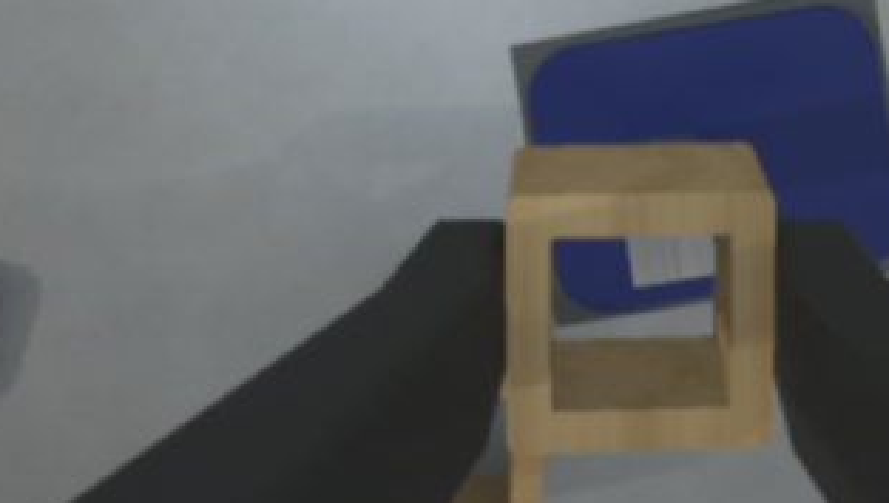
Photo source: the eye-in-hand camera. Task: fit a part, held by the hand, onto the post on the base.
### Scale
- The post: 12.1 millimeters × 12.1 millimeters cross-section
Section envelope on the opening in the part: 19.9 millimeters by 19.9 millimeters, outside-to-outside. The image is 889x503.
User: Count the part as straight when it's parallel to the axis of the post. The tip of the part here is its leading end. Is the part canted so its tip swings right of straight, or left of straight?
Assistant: Left
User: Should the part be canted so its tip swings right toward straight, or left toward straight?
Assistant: Right
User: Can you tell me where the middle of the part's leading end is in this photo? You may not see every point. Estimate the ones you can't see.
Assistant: (633, 260)
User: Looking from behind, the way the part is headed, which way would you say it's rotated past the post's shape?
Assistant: Clockwise.
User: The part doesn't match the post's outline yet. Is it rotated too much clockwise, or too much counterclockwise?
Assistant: It's rotated too much clockwise.
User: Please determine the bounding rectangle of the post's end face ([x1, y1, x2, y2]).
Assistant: [620, 189, 718, 287]
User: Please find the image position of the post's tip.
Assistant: (669, 238)
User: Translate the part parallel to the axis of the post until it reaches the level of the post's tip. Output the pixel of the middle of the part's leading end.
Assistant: (634, 203)
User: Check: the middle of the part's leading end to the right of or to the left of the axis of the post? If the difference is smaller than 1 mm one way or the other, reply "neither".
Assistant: Left
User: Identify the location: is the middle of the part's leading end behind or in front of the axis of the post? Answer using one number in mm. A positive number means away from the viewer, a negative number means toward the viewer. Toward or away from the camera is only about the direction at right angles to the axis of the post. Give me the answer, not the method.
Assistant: -5.1
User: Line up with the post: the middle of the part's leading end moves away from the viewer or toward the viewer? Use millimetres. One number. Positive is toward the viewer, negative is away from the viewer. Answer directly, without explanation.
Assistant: -5.1
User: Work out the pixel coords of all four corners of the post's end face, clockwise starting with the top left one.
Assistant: (620, 203), (704, 189), (718, 273), (634, 287)
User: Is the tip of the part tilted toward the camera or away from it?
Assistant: toward
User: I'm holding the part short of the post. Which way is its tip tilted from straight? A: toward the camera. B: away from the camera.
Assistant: A
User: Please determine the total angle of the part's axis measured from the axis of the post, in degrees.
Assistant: 6 degrees
